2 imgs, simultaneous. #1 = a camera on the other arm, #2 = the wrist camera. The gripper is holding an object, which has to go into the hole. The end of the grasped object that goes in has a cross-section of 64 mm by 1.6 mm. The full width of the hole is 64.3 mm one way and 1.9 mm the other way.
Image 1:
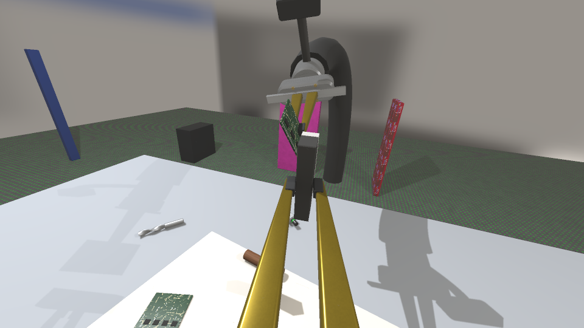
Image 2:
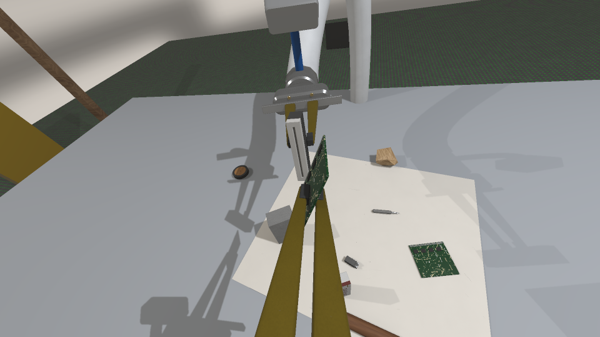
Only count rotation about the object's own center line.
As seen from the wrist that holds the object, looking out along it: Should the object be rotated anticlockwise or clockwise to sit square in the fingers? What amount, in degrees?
14.1° anticlockwise

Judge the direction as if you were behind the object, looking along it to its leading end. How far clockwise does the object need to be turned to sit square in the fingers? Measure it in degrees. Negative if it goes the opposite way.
-14.1
